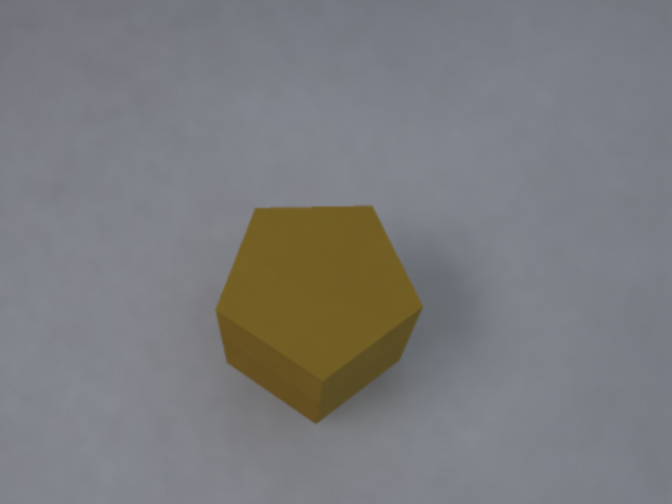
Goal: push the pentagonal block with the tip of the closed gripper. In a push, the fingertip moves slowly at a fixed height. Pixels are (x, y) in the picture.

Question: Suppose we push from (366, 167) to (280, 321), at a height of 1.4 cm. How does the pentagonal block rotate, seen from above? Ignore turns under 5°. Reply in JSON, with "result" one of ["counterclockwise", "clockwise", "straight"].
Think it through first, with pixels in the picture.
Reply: In the picture, it goes mostly down.
The center of mass is at (314, 309). Projected to the push's height, it's at (313, 314).
The push's line passes left of the center of mass.
Pushing down, left of the center of mass, turns it counterclockwise.
Answer: {"result": "counterclockwise"}
